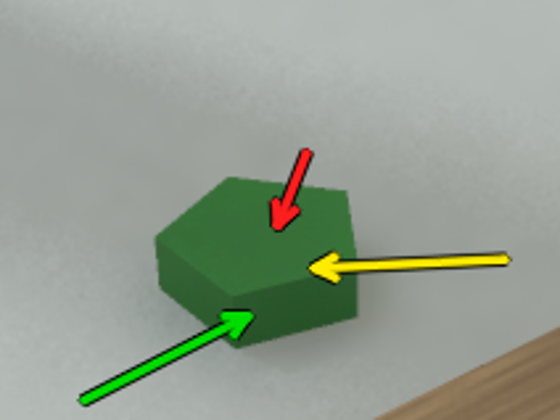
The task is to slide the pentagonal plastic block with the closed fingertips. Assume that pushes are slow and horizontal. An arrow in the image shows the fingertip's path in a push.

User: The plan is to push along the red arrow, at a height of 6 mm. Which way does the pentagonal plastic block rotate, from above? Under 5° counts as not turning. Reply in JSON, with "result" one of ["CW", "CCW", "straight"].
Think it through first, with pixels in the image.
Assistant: The push goes from (306, 153) to (277, 225).
In the image, it goes mostly down.
The center of mass is at (264, 257).
The push's line passes through the center of mass.
Pushing down, through the center of mass, slides it with almost no turn.
Answer: {"result": "straight"}
